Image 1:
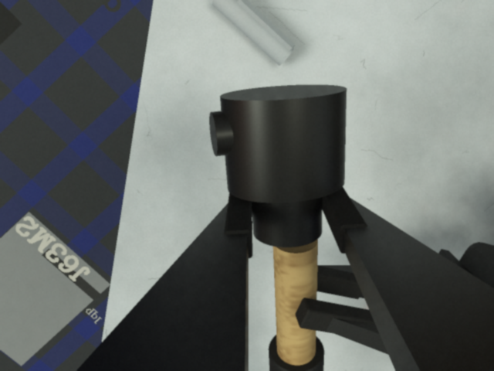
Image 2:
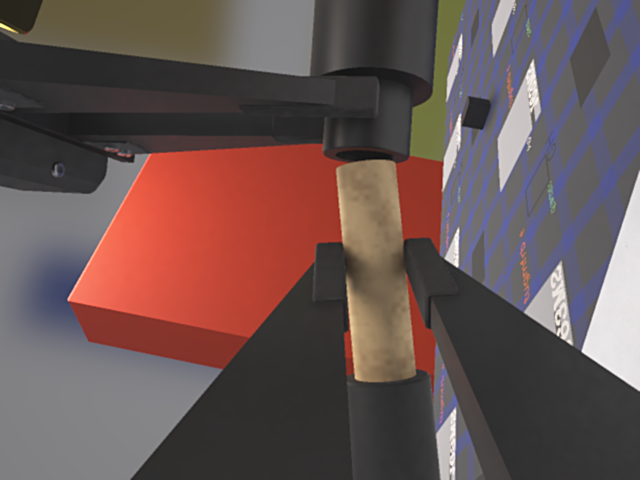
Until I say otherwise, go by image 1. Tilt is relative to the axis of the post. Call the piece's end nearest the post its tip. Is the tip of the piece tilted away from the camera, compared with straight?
No
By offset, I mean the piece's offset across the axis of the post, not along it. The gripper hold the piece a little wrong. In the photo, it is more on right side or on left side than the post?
Left side
